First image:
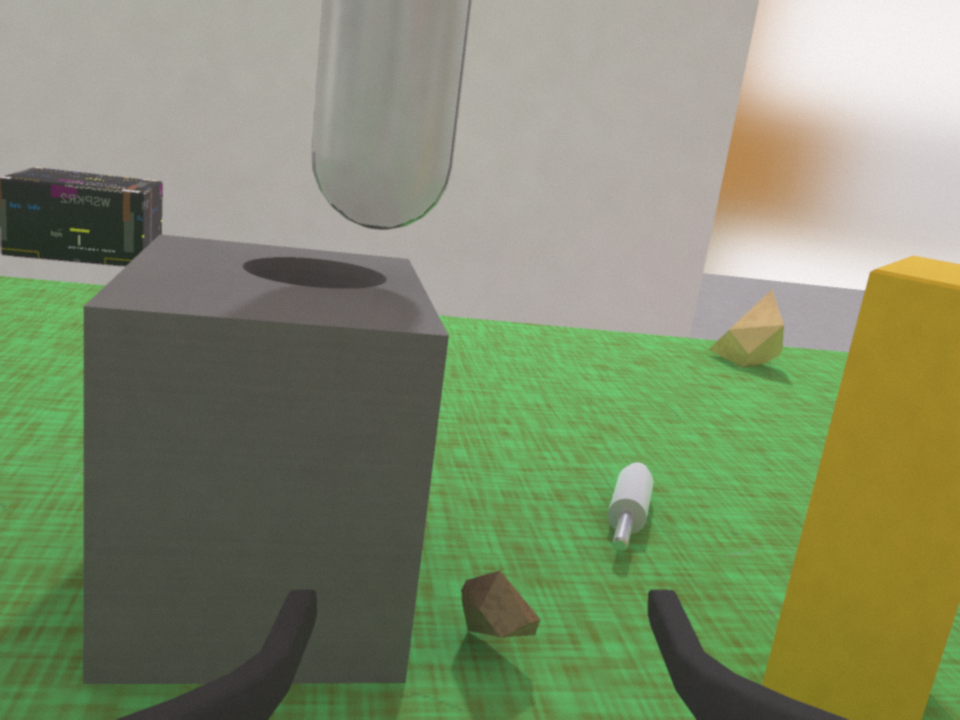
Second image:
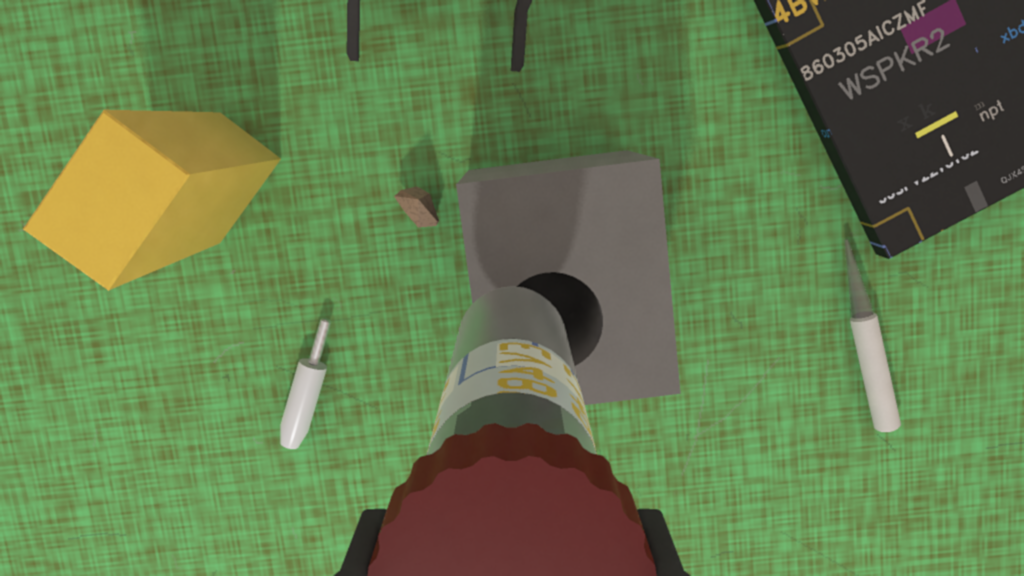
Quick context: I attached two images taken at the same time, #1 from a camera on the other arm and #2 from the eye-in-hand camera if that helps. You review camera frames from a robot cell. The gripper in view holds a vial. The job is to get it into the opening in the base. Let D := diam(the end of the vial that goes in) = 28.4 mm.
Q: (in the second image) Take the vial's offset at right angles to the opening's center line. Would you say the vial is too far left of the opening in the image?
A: Yes

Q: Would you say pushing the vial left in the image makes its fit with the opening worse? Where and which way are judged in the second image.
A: Yes

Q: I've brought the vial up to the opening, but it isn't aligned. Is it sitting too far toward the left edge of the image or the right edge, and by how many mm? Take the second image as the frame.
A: The left edge, 11.6 mm

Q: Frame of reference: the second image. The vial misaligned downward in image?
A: No
